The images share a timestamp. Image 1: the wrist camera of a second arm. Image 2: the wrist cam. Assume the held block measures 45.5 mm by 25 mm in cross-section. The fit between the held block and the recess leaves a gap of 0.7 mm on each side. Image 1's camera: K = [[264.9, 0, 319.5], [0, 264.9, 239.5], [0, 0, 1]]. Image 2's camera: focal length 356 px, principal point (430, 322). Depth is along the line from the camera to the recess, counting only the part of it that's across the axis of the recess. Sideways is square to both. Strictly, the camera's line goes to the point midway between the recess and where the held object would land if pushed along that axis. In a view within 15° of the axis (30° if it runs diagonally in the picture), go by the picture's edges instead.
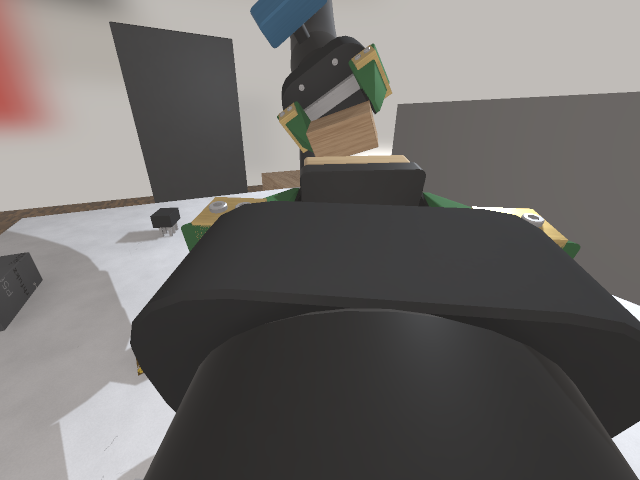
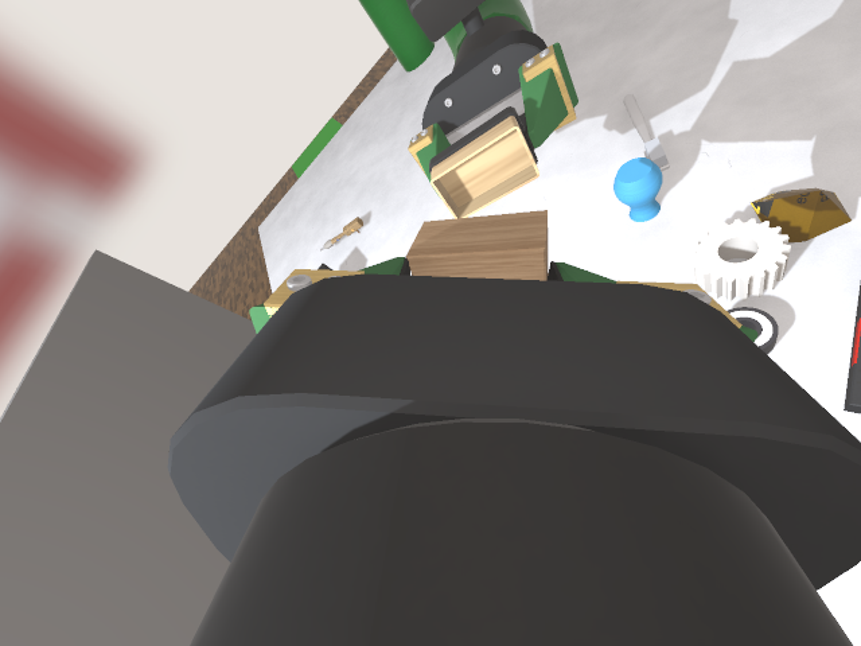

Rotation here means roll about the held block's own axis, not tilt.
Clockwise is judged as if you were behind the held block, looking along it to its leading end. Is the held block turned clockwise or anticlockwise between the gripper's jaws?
Anticlockwise
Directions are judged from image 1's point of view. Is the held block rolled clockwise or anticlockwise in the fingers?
Clockwise
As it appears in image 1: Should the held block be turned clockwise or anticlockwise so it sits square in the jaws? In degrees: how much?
12° anticlockwise
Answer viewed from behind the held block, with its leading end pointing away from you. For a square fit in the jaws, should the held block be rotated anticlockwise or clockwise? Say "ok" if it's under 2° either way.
Clockwise
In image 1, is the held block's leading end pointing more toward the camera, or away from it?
Toward
